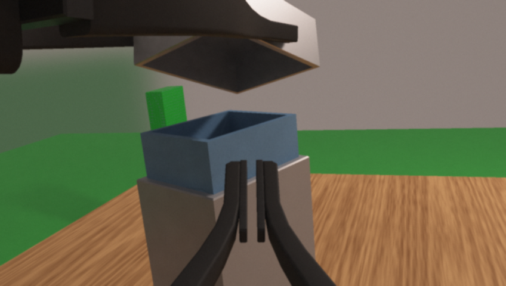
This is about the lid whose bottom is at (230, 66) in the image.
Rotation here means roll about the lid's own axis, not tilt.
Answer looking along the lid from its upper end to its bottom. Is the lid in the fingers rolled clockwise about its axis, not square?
Yes
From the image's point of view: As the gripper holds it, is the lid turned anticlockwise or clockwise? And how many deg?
2 degrees anticlockwise
